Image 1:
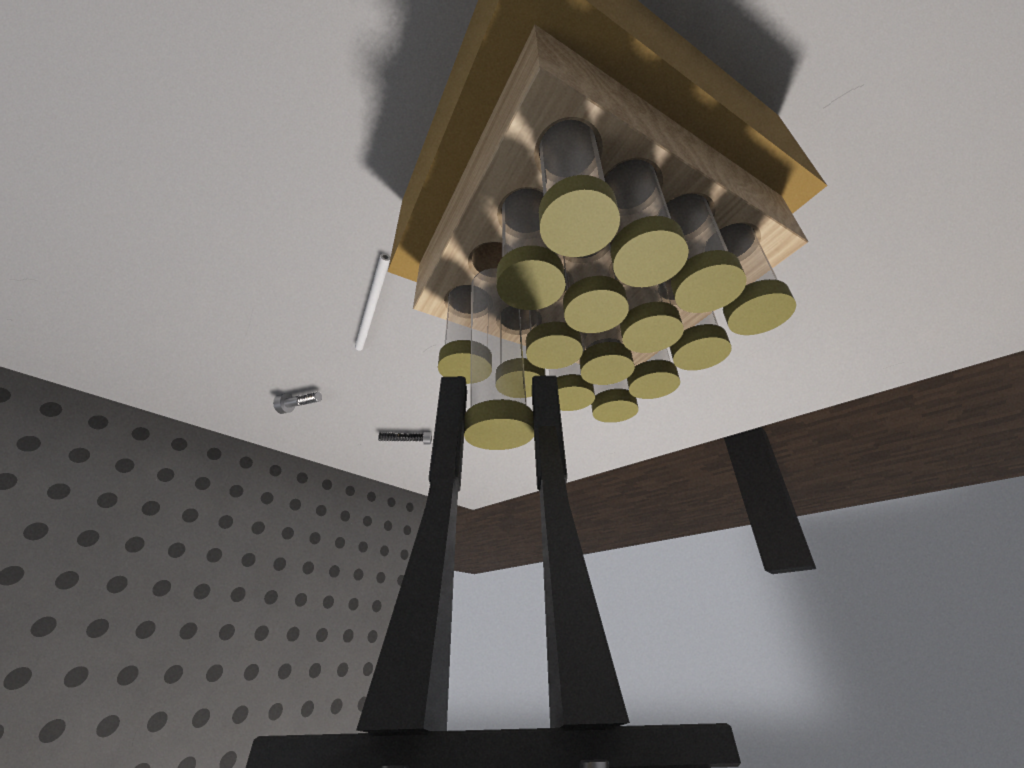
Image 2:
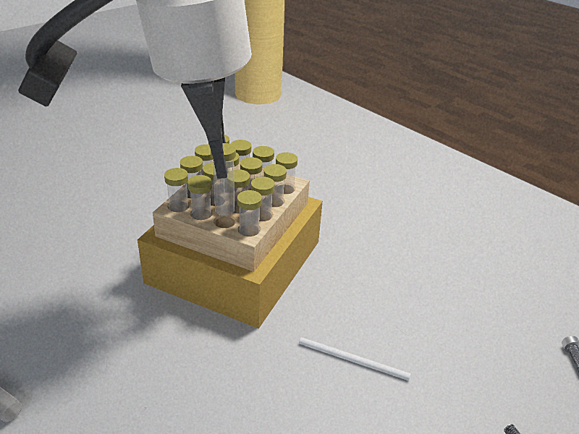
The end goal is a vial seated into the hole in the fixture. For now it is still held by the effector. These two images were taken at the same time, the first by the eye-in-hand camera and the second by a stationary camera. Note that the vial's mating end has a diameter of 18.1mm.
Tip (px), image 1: (494, 284)
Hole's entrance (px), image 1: (494, 263)
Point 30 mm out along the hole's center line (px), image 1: (494, 319)
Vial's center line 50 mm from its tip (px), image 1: (498, 393)
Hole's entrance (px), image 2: (225, 221)
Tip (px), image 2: (224, 210)
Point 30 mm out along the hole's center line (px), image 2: (224, 195)
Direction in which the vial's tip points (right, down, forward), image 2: [-0.04, 0.82, 0.57]
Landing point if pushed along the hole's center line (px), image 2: (225, 221)
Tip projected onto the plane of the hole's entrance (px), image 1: (494, 263)

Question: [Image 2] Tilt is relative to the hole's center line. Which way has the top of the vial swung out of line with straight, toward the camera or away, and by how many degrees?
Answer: Away from the camera, 2°

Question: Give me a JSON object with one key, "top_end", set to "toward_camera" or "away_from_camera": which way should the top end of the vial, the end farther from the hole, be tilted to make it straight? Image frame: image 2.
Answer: {"top_end": "toward_camera"}

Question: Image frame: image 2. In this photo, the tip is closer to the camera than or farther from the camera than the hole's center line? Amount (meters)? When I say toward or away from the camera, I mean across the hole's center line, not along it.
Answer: 0.0000 m

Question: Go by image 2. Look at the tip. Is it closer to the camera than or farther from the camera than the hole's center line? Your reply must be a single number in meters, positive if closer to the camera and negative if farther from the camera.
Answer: 0.0000
